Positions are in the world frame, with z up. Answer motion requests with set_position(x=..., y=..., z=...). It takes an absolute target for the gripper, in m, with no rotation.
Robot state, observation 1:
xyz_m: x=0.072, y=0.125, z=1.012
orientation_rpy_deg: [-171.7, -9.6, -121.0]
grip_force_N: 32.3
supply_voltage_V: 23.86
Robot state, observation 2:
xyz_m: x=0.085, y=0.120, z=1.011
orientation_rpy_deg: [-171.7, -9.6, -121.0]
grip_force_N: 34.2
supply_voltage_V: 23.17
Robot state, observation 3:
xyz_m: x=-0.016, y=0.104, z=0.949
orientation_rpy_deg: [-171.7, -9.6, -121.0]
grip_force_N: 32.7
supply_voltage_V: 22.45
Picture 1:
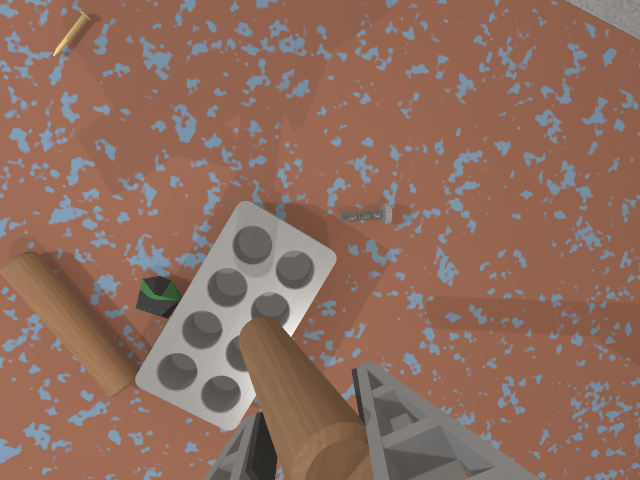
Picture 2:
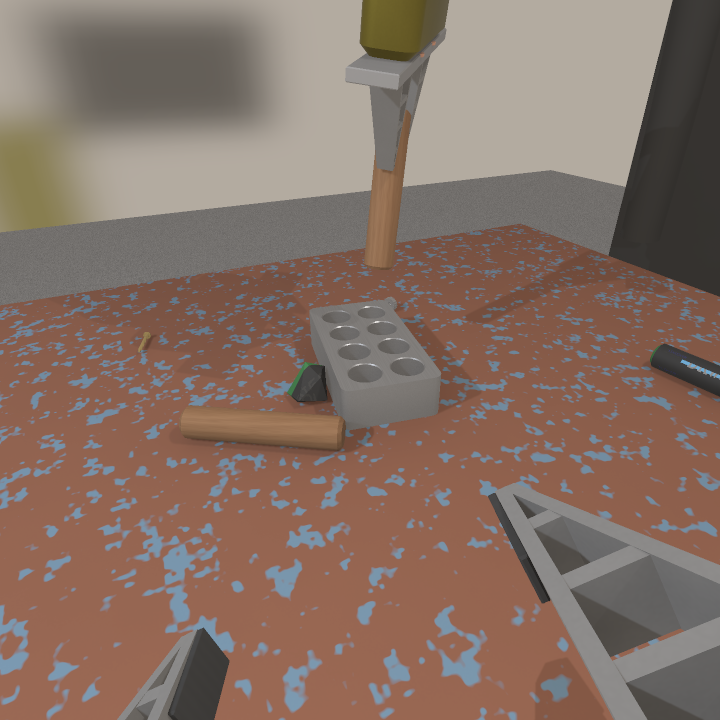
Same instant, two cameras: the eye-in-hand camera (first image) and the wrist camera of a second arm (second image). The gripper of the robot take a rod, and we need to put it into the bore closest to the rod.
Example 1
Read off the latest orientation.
[-171.7, -9.6, -121.0]
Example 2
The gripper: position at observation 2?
x=0.085, y=0.120, z=1.011
